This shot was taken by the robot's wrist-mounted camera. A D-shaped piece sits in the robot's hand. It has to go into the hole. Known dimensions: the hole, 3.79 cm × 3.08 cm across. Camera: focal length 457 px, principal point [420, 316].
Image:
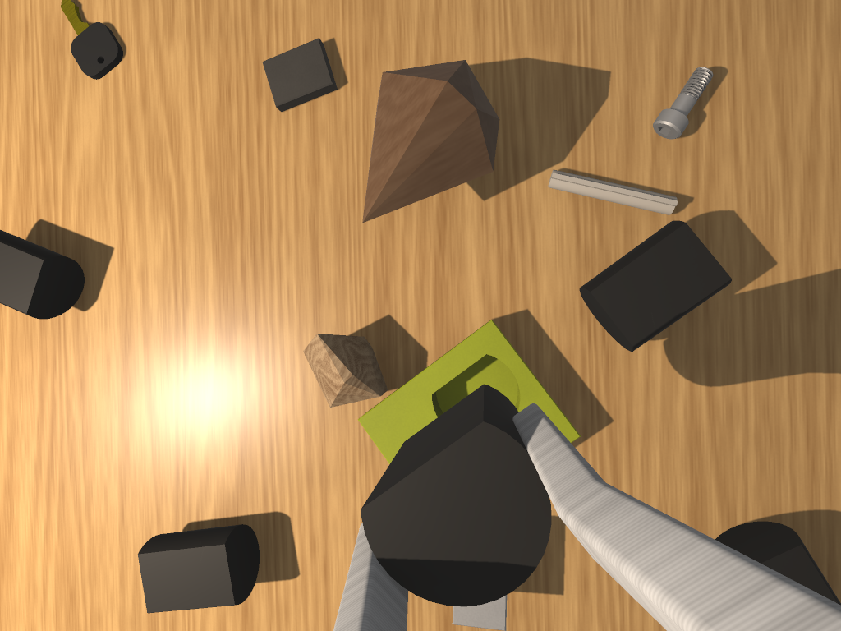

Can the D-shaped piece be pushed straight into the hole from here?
Yes. It's lined up and straight, so push it straight in.
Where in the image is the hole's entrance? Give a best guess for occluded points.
[475, 396]
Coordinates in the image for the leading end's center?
[464, 441]
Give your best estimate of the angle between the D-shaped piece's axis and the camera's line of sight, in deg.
16
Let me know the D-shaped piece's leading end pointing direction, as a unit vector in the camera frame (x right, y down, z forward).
[0.14, 0.00, 0.99]
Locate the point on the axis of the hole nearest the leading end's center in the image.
[467, 446]
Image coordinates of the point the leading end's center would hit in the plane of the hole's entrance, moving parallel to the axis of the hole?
[473, 393]
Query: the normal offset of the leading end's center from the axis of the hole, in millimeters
1.4
